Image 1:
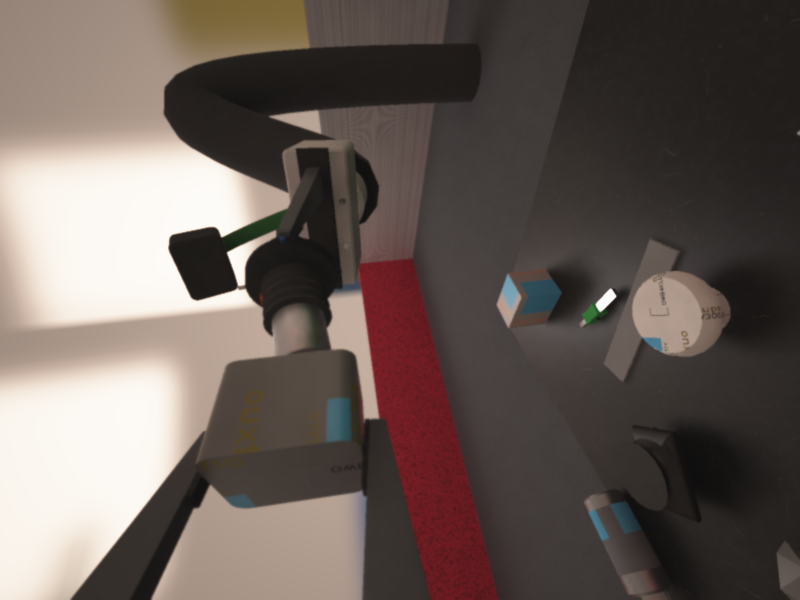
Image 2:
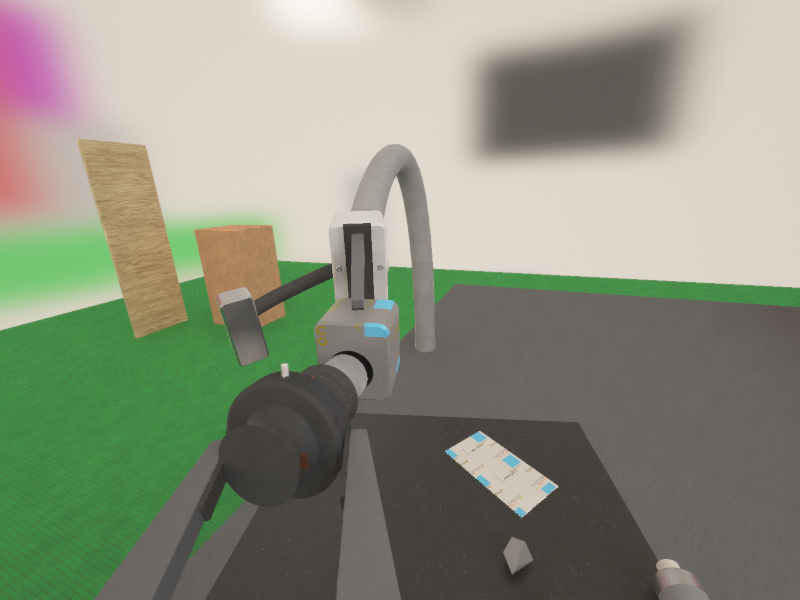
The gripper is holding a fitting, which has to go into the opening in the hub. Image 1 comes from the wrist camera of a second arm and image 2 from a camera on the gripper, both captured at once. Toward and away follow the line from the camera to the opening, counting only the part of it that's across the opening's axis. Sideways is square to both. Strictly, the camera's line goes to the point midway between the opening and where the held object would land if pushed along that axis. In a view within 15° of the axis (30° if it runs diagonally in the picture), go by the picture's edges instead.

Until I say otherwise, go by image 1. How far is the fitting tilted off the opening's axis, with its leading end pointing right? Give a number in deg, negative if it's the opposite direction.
11
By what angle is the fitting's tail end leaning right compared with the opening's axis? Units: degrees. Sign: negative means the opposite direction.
-11
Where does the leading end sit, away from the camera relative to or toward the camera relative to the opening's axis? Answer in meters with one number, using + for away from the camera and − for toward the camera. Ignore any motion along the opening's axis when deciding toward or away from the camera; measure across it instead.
0.0014
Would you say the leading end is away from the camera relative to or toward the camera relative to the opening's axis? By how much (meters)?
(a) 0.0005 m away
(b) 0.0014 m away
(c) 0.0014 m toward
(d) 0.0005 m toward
b
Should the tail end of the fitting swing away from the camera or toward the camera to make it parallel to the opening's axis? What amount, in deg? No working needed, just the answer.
away, 3°
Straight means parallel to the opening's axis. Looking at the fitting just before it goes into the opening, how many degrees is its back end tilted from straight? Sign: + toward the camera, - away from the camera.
+3°
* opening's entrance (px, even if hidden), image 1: (312, 380)
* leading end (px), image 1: (305, 364)
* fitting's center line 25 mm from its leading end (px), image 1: (298, 319)
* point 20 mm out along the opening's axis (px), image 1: (314, 342)
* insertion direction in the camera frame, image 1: [0.13, 0.66, -0.74]
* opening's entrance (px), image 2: (350, 371)
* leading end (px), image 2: (346, 375)
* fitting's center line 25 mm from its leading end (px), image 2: (324, 397)
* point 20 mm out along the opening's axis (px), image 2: (339, 394)
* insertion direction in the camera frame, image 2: [0.13, -0.35, 0.93]
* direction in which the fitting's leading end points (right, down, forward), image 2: [0.23, -0.18, 0.96]
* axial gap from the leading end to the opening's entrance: 0.0087 m
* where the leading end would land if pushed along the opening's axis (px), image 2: (351, 366)
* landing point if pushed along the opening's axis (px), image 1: (304, 382)
